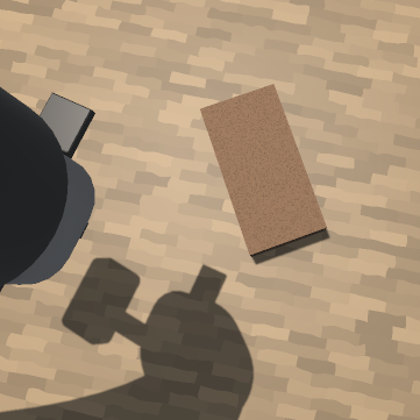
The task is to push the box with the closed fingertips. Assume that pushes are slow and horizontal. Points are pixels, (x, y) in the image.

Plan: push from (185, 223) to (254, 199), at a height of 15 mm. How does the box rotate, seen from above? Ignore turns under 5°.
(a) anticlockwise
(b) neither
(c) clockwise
a
